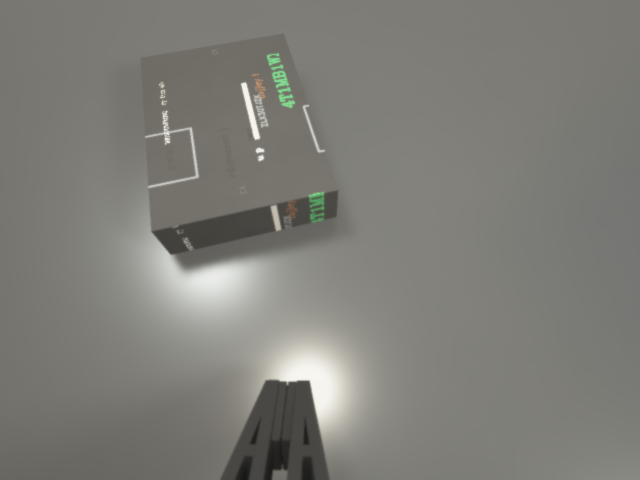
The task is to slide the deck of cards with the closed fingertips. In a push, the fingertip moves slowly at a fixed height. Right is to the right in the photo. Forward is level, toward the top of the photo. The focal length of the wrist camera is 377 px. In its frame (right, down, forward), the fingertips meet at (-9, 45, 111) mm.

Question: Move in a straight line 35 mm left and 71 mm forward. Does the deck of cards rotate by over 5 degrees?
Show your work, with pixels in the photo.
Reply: The push goes from (288, 394) to (204, 195).
In the photo, it goes mostly up.
The center of mass is at (233, 132). Projected to the push's height, it's at (234, 136).
The push's line passes left of the center of mass.
Pushing up, left of the center of mass, turns it clockwise.
Answer: Yes.

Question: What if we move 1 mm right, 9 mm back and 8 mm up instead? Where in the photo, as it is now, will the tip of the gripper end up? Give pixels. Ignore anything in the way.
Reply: (287, 427)
